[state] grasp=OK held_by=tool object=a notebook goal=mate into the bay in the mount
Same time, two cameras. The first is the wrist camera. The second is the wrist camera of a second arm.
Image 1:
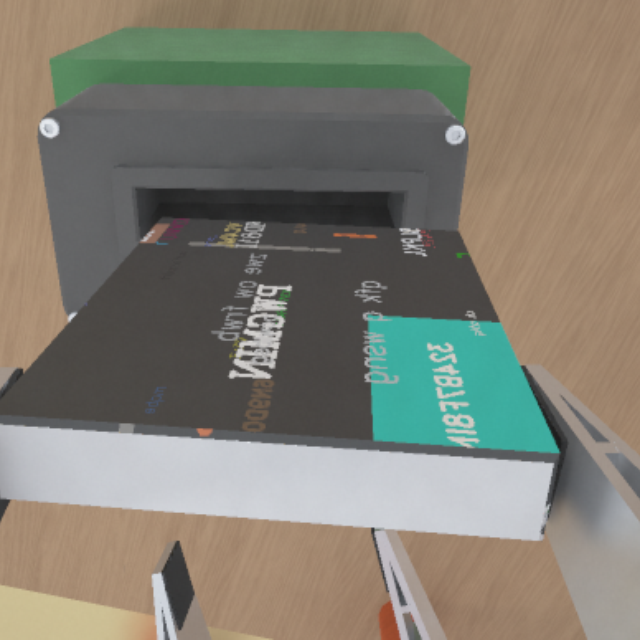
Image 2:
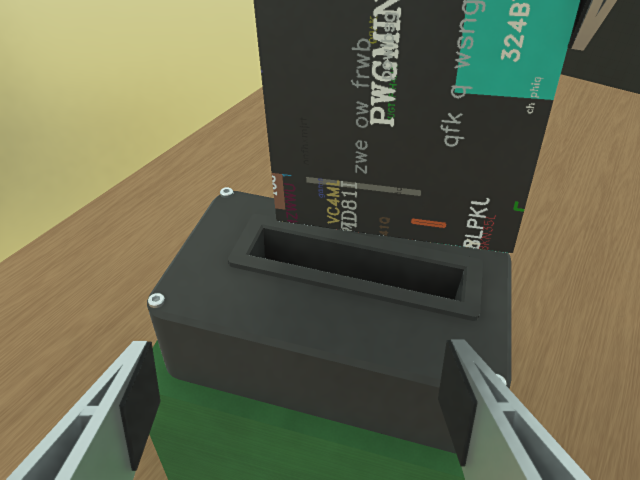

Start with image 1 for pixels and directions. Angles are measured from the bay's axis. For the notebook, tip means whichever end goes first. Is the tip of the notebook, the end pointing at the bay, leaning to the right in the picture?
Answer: Yes
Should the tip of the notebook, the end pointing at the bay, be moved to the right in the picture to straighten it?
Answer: No
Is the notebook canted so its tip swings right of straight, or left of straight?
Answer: Right
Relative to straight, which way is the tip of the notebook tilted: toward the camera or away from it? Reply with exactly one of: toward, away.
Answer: away
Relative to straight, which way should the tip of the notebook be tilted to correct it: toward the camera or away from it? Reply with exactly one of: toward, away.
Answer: toward
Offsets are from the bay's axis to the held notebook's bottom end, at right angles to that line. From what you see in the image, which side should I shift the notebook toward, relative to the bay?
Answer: The left
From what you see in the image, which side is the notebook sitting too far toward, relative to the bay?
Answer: The right
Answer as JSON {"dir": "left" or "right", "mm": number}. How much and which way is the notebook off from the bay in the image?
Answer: {"dir": "right", "mm": 11.9}
